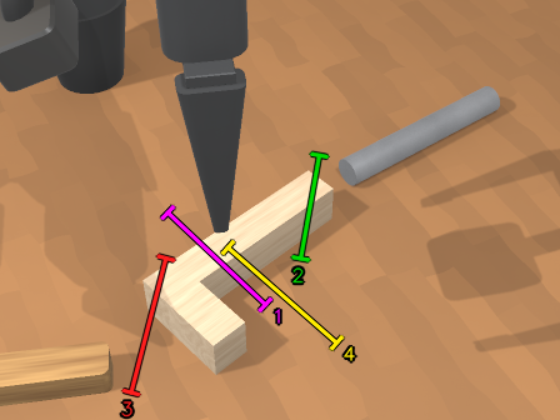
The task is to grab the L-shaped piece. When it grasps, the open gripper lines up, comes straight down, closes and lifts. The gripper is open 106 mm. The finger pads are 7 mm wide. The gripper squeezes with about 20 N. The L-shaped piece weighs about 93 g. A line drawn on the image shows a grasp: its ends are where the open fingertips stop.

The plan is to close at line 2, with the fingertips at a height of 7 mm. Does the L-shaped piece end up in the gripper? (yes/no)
no
